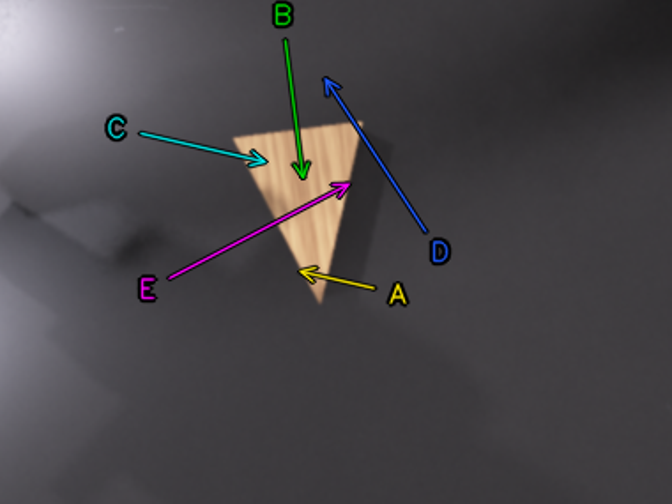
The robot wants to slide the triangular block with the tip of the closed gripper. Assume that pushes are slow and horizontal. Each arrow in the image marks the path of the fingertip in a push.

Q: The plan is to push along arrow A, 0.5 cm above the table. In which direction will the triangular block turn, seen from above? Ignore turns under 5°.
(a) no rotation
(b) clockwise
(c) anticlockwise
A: b
